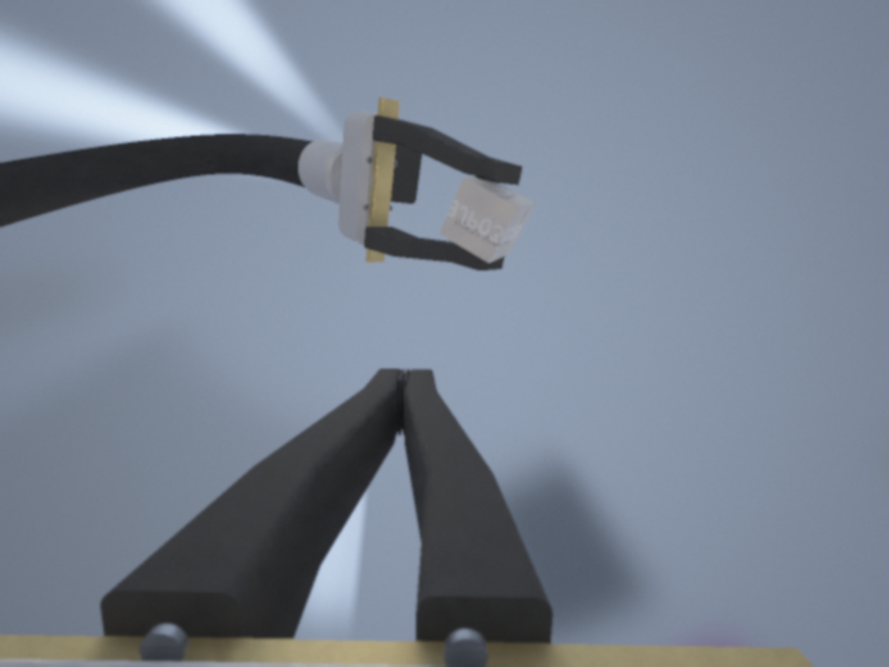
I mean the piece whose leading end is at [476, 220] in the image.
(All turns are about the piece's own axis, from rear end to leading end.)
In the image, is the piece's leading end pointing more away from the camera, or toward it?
toward
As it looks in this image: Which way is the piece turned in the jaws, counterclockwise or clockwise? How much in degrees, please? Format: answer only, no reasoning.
clockwise, 16 degrees
